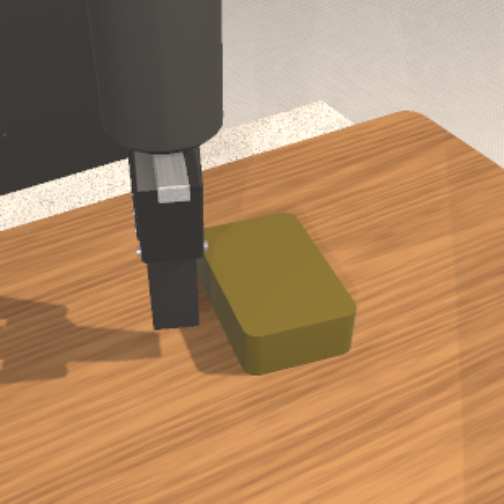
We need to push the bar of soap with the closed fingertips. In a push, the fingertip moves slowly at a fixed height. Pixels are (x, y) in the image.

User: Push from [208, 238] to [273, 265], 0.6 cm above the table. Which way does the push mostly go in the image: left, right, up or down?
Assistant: right

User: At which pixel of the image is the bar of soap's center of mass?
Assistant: [271, 289]

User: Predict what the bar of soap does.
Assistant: It slides, and turns clockwise by about 20° (seen from above).
